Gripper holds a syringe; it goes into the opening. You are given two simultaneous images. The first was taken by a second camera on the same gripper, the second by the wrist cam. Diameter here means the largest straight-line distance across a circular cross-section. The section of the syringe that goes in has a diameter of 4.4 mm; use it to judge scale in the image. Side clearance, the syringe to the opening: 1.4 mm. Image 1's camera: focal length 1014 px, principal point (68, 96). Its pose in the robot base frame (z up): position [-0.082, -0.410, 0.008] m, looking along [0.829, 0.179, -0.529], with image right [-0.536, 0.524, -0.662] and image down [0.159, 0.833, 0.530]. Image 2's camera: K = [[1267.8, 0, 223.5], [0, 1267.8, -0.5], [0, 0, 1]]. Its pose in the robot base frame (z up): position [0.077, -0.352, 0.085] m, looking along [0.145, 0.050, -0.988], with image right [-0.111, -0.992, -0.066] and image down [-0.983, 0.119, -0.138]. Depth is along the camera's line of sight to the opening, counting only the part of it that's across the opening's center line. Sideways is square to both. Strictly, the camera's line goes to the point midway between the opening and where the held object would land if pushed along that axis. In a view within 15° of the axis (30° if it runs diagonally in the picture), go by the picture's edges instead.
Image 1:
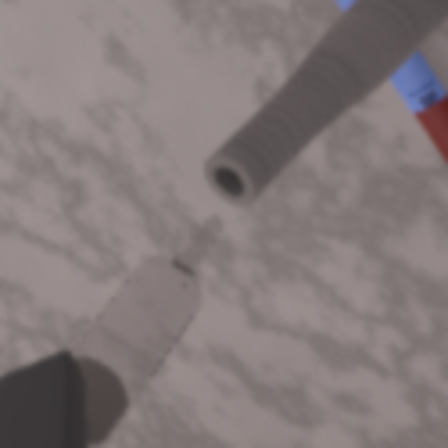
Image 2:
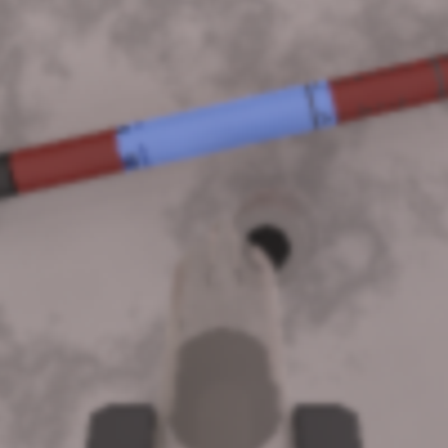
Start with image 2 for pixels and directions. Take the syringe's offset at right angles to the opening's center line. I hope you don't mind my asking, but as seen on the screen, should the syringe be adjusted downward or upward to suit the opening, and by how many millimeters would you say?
Downward, 2.8 mm
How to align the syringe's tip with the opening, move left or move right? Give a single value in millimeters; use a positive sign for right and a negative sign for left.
+6.1
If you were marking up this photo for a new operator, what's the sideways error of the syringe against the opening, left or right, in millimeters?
Left, 6.1 mm
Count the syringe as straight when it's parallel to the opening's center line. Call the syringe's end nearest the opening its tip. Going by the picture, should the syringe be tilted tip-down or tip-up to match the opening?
tip-down
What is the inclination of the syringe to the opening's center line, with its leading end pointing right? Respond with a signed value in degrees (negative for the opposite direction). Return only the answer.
-4
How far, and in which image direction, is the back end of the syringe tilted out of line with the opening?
4° to the right
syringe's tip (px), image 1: (215, 223)
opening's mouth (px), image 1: (228, 181)
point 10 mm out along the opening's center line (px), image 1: (198, 211)
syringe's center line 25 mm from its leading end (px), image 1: (160, 297)
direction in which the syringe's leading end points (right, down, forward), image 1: [0.50, -0.44, 0.75]
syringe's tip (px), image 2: (224, 231)
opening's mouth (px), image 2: (266, 249)
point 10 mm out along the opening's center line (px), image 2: (264, 253)
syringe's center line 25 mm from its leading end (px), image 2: (224, 296)
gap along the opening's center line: 5.5 mm
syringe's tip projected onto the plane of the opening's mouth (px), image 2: (226, 230)
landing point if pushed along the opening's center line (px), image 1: (231, 206)
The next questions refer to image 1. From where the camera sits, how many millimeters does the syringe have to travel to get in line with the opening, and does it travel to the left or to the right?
3.8 mm, to the left
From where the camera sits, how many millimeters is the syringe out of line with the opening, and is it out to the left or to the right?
3.8 mm, to the right
